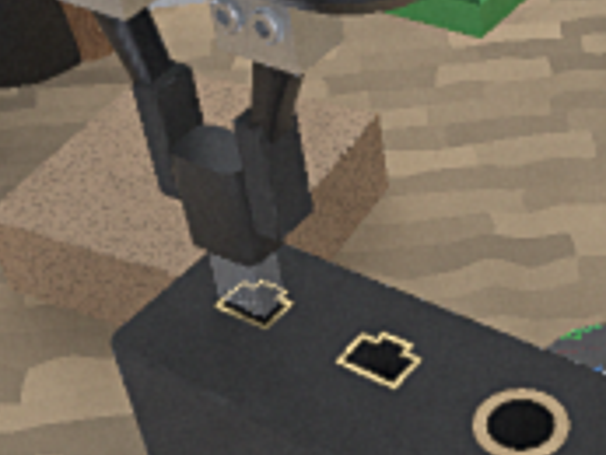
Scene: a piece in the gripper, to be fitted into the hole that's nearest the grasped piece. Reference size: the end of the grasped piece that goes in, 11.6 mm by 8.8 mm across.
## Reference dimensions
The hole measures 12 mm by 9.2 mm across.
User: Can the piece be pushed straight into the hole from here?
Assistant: Yes. It's lined up and straight, so guide it straight in.
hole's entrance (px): (253, 304)
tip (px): (252, 298)
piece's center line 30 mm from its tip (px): (224, 178)
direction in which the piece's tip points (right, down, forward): [0.12, 0.77, 0.63]
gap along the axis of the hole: 0.002 m
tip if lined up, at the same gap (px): (252, 298)
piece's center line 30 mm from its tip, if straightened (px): (224, 178)
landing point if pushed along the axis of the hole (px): (253, 304)
